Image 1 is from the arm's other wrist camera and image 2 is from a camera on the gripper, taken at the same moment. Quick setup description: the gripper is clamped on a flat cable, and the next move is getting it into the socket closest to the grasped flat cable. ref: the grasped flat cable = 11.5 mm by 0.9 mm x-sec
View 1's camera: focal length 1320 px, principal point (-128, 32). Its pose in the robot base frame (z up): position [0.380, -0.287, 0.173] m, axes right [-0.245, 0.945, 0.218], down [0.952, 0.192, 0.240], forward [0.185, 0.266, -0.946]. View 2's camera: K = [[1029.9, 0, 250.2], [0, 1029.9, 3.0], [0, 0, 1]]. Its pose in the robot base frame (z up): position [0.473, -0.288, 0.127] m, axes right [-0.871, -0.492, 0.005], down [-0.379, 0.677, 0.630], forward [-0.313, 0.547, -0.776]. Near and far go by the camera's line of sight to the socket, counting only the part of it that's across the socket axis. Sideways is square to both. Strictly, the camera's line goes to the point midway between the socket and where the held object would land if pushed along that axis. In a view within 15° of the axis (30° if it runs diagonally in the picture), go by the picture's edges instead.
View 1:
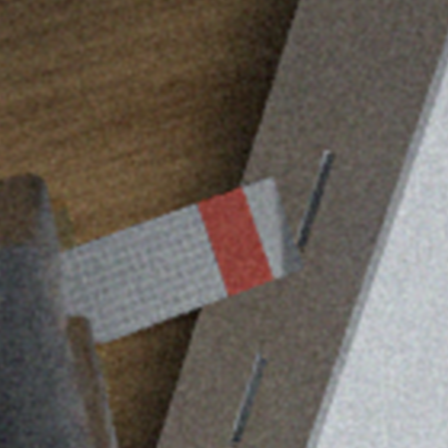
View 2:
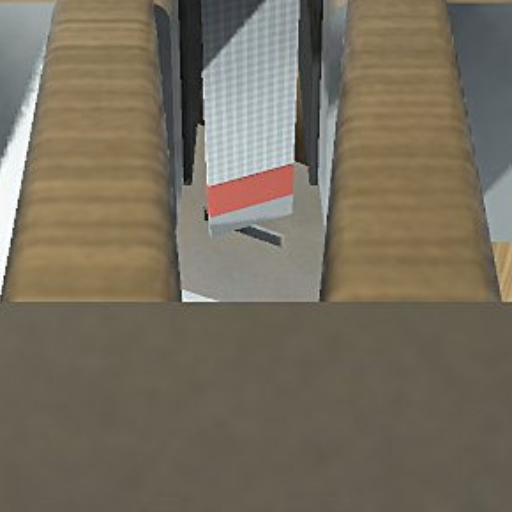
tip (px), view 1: (286, 222)
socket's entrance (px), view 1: (313, 201)
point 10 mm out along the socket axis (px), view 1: (243, 188)
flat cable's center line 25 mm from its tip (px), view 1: (96, 292)
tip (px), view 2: (250, 222)
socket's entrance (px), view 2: (244, 227)
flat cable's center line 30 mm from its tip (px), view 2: (250, 58)
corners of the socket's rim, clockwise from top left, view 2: (206, 208), (282, 236), (282, 246), (205, 218)
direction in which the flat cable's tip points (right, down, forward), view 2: [0.00, 0.76, 0.64]
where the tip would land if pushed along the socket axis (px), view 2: (231, 245)
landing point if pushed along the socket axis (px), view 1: (325, 229)
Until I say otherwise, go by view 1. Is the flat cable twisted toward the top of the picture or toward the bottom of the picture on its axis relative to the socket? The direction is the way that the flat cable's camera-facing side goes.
up
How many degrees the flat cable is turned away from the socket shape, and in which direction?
20° counterclockwise
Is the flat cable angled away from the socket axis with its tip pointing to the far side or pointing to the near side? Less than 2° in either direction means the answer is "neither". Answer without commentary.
near side
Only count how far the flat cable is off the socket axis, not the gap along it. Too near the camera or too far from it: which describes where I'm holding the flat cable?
Too near the camera.
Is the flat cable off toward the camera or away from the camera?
toward the camera
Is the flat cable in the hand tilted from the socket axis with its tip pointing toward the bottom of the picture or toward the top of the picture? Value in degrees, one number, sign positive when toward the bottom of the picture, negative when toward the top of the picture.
-29
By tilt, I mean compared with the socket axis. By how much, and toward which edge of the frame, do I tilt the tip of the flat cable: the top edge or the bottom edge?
29° toward the bottom edge
